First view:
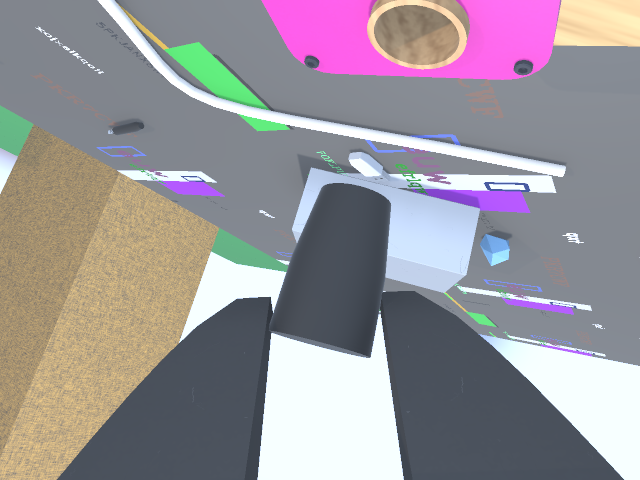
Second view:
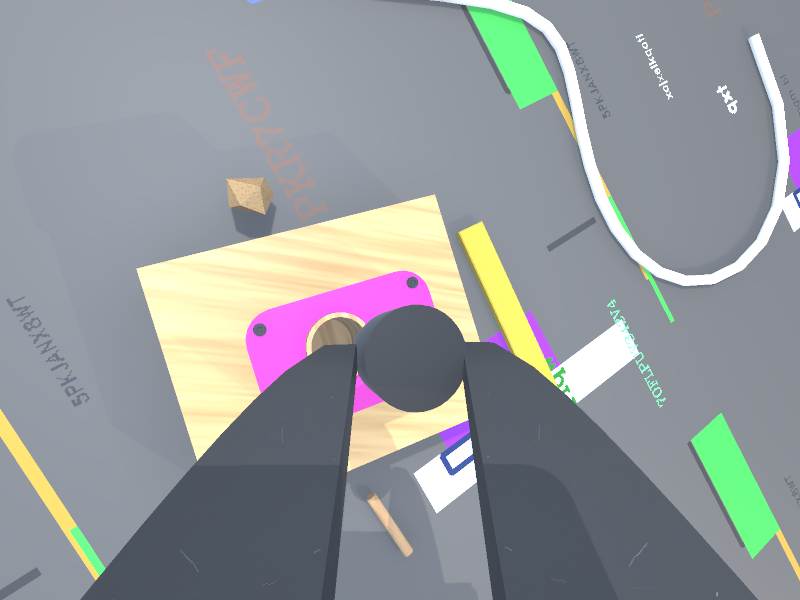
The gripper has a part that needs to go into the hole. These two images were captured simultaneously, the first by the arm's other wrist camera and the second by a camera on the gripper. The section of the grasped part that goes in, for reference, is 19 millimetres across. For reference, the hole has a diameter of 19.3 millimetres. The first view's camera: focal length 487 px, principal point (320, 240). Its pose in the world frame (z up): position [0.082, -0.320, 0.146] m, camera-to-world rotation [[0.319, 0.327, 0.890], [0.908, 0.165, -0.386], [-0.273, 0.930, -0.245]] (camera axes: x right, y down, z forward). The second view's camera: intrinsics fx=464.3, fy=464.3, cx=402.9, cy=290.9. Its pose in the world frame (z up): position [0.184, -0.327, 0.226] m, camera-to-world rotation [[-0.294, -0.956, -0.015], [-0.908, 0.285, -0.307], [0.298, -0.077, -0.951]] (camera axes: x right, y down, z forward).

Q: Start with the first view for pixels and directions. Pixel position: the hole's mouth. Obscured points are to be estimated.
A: (415, 37)

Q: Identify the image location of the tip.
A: (355, 198)

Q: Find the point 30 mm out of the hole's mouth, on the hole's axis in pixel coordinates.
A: (383, 155)

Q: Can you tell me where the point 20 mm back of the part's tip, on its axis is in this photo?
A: (331, 292)

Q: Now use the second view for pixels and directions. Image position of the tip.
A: (380, 350)

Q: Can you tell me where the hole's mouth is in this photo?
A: (340, 346)

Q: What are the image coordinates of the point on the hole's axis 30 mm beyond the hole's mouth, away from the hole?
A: (359, 350)

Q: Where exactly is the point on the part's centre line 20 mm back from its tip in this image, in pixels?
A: (402, 355)

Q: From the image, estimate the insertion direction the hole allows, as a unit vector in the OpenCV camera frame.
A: [-0.30, 0.08, 0.95]

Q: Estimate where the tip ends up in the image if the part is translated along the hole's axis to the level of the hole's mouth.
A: (350, 345)

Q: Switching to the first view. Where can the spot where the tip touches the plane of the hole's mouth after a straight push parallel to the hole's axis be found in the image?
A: (401, 34)

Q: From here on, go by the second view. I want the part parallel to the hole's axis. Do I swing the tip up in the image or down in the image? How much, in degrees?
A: 0°

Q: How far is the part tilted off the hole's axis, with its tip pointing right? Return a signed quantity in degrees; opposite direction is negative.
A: +1

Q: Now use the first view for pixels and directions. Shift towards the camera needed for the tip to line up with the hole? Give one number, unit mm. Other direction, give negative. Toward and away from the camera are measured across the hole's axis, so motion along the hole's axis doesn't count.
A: +0.3

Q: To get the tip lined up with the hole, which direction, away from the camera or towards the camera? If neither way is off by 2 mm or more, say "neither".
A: neither

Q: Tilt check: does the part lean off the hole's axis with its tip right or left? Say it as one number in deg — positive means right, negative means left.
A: -1

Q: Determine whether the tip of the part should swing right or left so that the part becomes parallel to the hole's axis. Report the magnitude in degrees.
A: 1° right
